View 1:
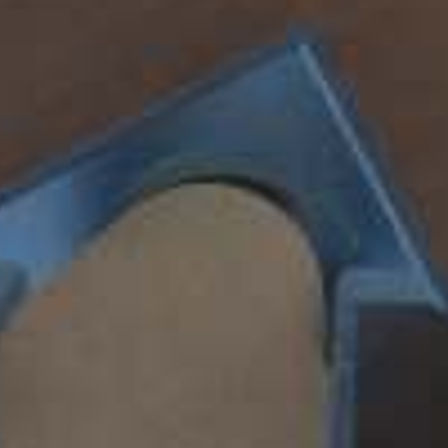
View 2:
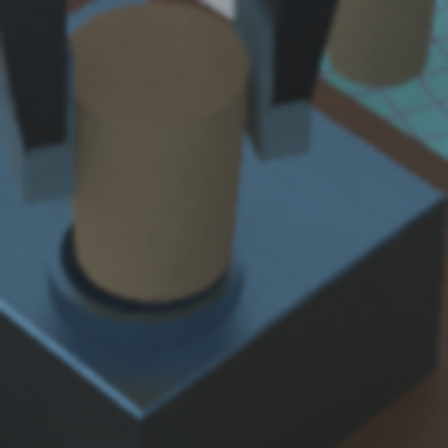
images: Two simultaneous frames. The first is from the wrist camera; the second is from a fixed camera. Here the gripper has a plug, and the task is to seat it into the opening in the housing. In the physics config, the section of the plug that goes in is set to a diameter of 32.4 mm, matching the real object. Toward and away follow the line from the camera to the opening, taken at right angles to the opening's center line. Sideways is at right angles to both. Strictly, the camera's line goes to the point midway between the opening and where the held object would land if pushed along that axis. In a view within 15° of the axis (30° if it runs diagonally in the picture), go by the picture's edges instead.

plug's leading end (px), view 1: (207, 297)
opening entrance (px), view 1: (222, 297)
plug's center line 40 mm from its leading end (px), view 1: (163, 401)
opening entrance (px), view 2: (145, 252)
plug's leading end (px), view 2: (154, 244)
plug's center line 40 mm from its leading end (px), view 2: (154, 81)
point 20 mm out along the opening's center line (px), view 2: (145, 172)
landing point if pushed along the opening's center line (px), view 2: (154, 252)
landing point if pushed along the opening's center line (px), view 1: (209, 293)
